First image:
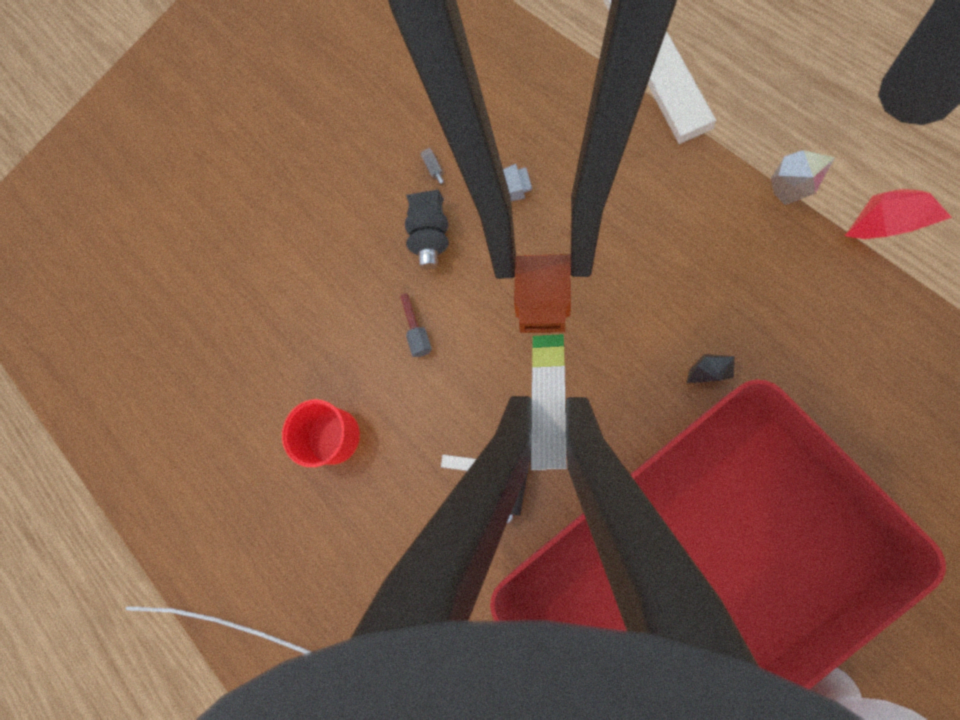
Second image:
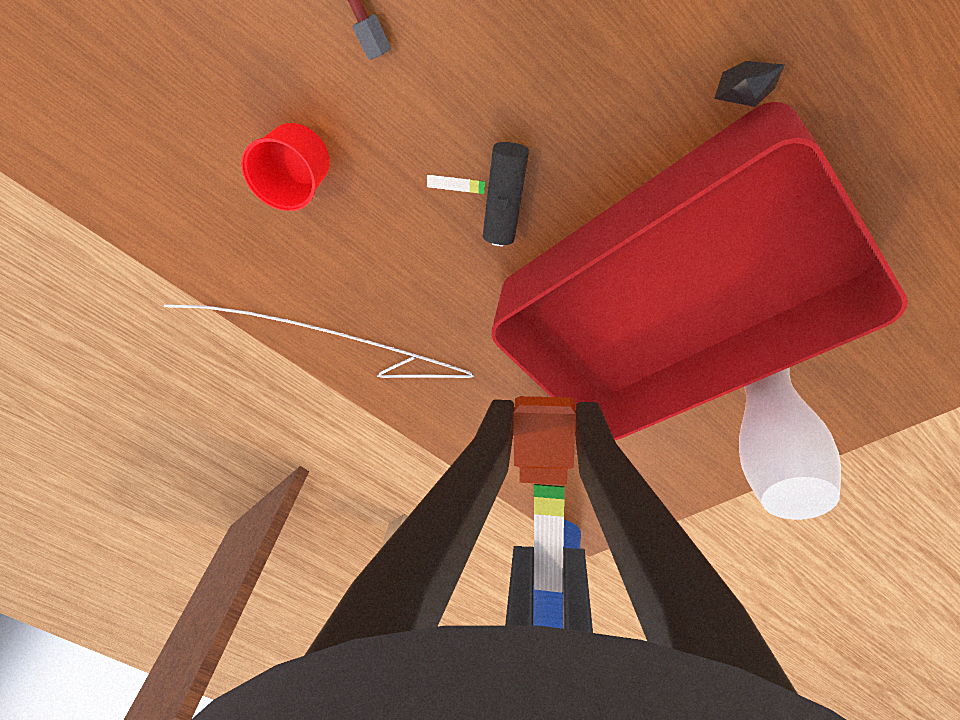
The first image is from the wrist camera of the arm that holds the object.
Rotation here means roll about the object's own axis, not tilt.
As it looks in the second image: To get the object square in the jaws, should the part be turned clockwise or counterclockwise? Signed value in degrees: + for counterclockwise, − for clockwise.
+6
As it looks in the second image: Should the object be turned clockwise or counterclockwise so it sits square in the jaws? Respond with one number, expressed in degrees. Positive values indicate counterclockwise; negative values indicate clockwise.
+6
